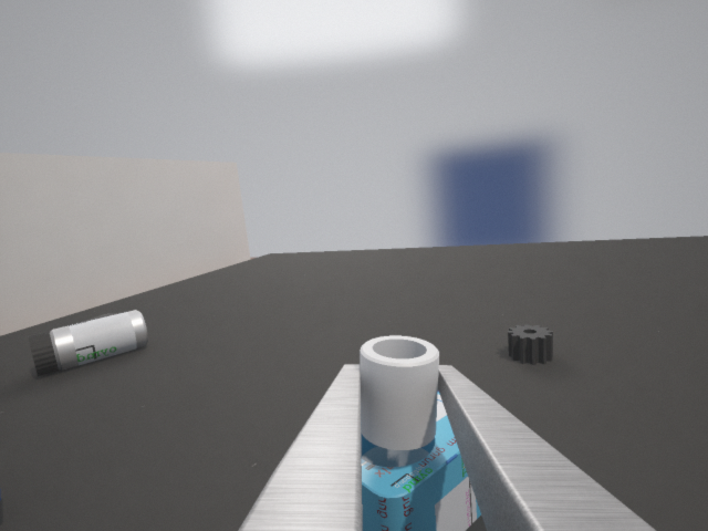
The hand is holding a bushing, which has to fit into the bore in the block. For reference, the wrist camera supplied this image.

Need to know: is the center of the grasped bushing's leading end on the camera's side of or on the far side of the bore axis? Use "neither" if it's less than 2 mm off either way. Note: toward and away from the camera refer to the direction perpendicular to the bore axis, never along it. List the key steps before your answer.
Bottom at (397, 427), bore at (393, 439)
Gap along the axis ≈ 7.6 mm
Pushed straight in, it lands at (399, 449)
Its miss has a component of 10.5 px towards the camera
Scale that way ≈ 1.97 px/mm
Offset = 10.5 / 1.97 = 5.3 mm
Final answer: camera's side
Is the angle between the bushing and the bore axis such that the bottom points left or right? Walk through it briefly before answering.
Bottom at (397, 427)
20 mm back along its center line: (399, 364)
If it were straight, that would be at (392, 365)
The difference has a component of 7.0 px right
At about 3.4 px/mm, that's 7.0 / 3.4 = 2.1 mm
Its top leans asin(2.1 / 20) = 6° that way, so its bottom points left
Final answer: left
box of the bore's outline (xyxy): [352, 416, 435, 467]
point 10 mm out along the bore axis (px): (390, 410)
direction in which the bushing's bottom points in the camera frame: [0.00, 0.99, 0.17]
